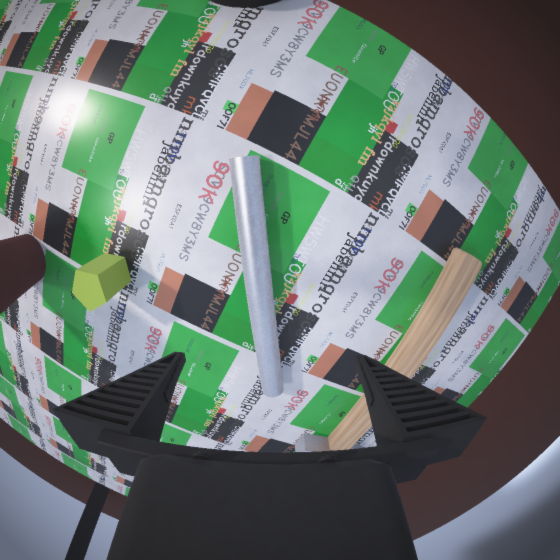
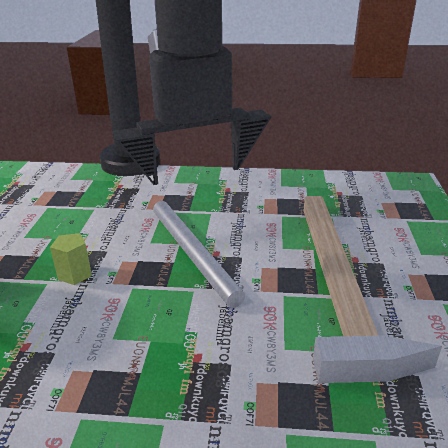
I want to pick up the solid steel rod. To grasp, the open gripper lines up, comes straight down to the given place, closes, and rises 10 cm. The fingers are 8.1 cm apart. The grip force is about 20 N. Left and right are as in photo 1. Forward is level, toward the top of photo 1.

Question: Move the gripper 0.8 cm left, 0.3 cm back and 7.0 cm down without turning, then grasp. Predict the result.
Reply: The fingers miss it, and close on air.
